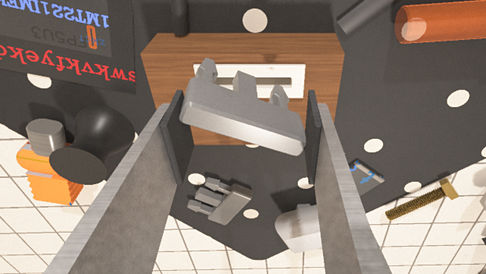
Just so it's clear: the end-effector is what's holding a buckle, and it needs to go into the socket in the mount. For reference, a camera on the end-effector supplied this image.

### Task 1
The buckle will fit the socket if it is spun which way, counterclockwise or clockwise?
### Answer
counterclockwise

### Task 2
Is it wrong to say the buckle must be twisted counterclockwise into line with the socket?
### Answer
No

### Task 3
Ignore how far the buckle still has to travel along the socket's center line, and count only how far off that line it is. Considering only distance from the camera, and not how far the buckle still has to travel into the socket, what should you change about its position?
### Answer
Move it farther from the camera

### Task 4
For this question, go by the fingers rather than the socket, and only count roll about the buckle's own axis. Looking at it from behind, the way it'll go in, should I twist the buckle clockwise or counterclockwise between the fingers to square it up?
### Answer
counterclockwise

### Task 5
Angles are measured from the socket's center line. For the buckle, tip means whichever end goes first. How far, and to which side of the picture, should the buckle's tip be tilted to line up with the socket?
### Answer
7° to the right

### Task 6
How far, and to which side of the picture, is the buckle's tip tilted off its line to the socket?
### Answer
7° to the left

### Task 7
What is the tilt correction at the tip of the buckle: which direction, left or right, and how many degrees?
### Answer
Right, 7°

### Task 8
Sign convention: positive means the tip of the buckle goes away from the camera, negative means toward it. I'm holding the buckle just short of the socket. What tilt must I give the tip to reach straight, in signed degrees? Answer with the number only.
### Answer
-2

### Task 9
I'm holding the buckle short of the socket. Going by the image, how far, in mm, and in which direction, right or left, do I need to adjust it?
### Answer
3.0 mm, right

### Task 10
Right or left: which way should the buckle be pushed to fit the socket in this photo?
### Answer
It should be pushed to the right.

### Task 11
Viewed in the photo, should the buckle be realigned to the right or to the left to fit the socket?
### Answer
Right
